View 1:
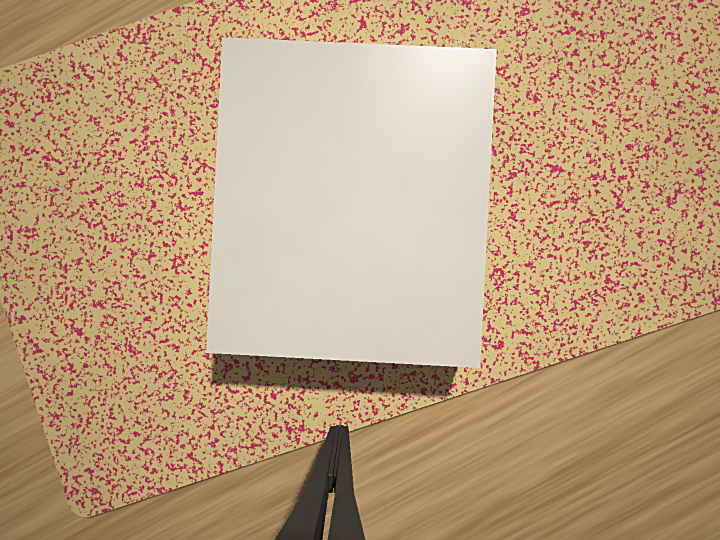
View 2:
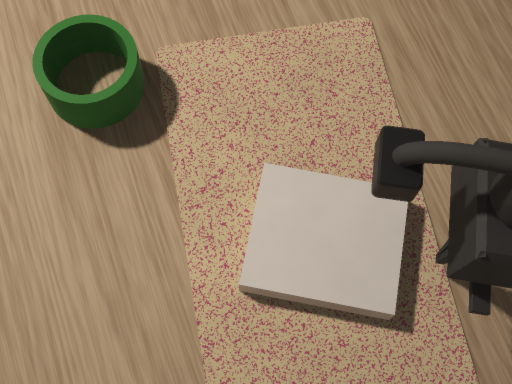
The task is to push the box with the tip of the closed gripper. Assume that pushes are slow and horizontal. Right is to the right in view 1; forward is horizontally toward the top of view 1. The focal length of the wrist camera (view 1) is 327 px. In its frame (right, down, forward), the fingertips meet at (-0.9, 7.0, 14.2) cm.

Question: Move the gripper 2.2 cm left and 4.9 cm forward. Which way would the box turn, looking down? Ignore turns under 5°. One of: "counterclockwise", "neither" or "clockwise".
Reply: clockwise
